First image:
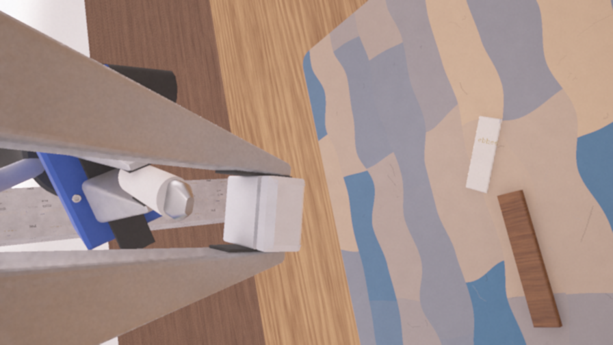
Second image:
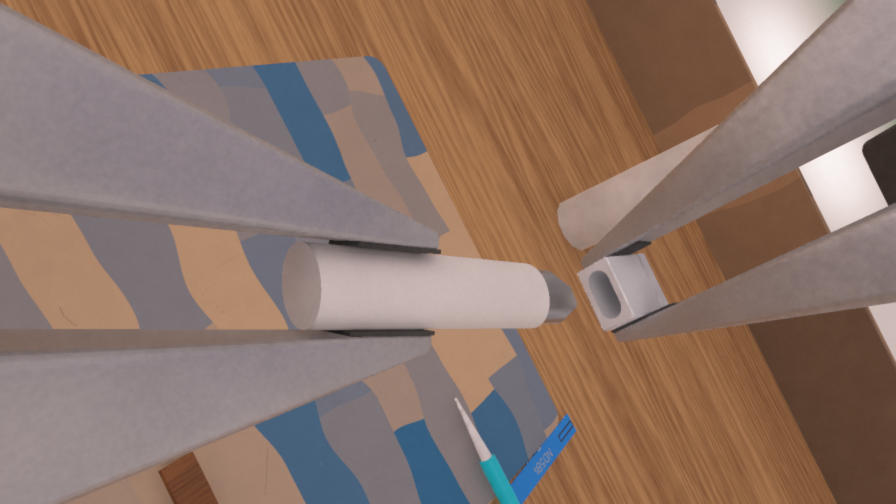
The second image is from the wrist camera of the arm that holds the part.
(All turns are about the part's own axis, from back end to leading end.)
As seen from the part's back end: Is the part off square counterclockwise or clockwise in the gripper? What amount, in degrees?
counterclockwise, 31.3 degrees
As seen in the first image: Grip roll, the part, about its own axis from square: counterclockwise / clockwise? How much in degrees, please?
clockwise, 31.3 degrees
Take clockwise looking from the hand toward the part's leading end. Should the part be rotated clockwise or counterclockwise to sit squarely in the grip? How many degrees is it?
clockwise, 31.3 degrees
